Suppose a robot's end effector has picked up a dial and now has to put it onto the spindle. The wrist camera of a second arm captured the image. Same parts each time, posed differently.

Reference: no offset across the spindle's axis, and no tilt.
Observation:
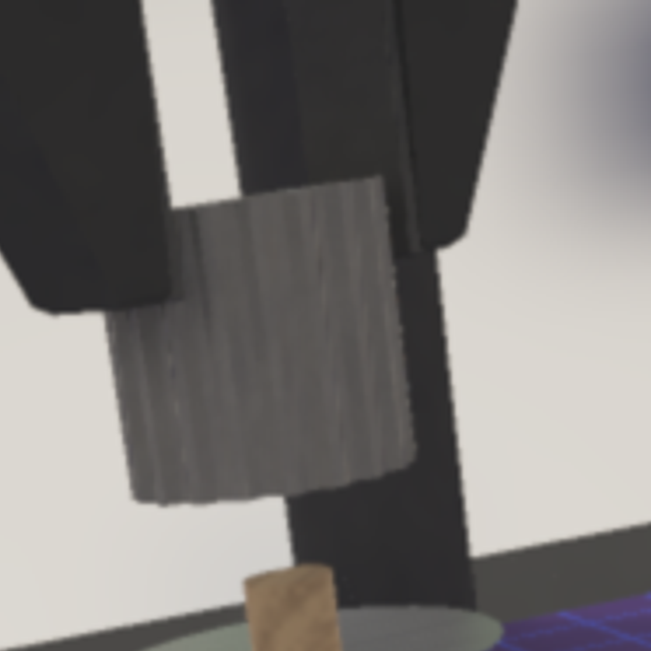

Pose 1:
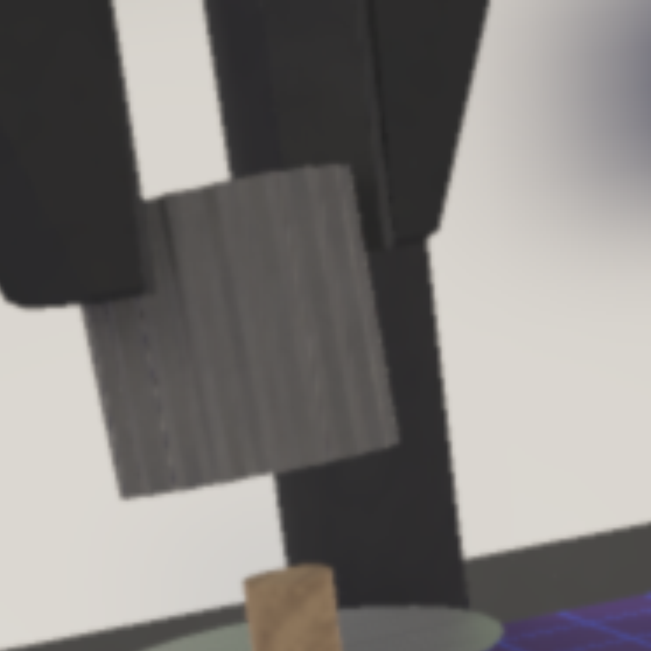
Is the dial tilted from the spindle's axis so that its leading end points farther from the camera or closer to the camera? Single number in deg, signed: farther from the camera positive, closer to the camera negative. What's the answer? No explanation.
-5
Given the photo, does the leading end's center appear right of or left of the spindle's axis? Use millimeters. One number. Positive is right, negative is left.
-1.1
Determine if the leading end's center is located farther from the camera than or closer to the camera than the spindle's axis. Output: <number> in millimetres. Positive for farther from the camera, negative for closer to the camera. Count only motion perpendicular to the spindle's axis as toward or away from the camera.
1.1
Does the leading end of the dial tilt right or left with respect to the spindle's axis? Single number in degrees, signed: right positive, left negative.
3
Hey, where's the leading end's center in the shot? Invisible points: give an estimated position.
(259, 470)
